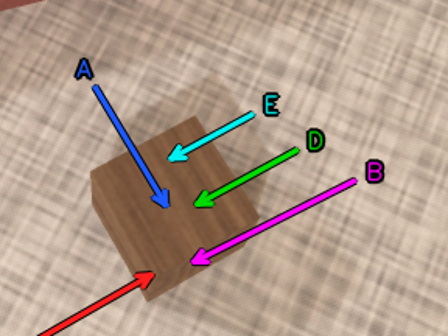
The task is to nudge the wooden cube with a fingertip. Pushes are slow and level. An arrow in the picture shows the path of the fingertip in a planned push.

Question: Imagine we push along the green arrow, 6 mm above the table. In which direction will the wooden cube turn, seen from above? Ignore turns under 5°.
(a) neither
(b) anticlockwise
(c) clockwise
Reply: a
